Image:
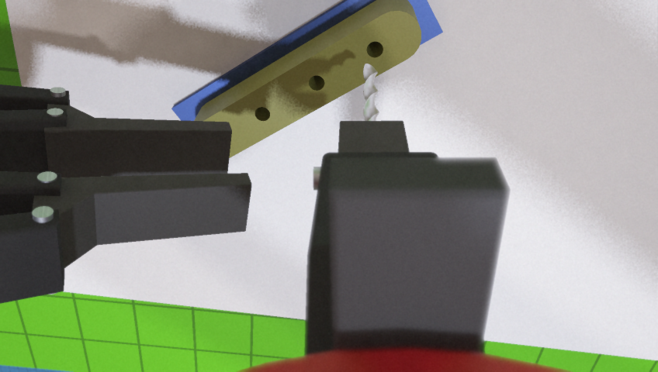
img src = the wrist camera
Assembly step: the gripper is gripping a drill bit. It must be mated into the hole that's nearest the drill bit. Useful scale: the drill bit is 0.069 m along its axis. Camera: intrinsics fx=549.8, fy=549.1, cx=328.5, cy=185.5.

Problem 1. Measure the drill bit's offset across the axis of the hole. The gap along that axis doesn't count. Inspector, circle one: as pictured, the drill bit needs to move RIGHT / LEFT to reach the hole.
Right
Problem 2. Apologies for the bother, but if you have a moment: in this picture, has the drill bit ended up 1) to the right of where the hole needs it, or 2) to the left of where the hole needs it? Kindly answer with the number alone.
2
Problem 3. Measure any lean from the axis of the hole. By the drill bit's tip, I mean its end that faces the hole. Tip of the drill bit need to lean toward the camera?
No
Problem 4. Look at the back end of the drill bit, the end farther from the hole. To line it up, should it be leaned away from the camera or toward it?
Toward it
